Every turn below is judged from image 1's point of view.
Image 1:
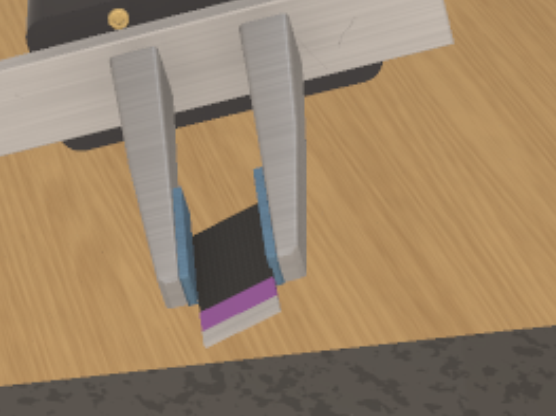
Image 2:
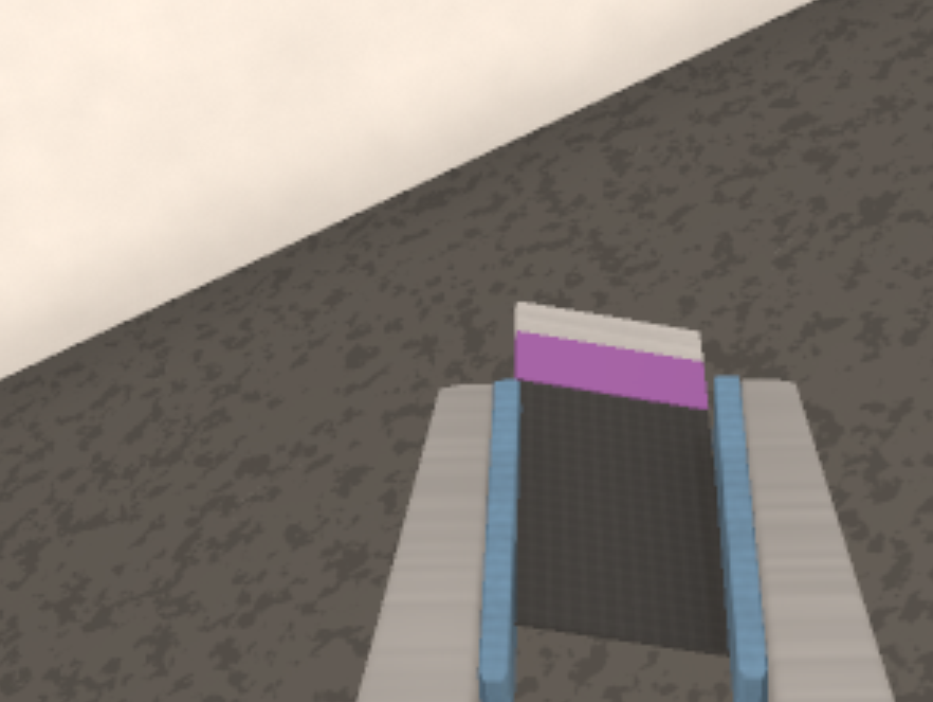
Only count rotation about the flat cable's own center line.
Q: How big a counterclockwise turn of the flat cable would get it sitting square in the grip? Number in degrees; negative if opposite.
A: -15
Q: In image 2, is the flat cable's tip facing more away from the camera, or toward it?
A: away
